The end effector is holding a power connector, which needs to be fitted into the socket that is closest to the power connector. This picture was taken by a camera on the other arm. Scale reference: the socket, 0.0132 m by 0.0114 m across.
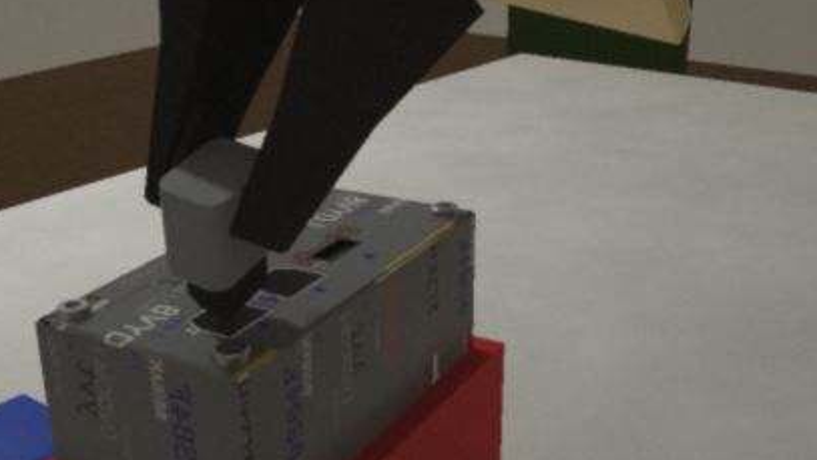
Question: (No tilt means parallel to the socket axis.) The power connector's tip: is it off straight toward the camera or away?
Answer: Away, by 16°.

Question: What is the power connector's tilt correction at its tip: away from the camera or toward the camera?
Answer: The tip needs 16° toward the camera.

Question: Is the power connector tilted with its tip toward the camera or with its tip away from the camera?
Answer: It's tilted 16° with its tip away from the camera.
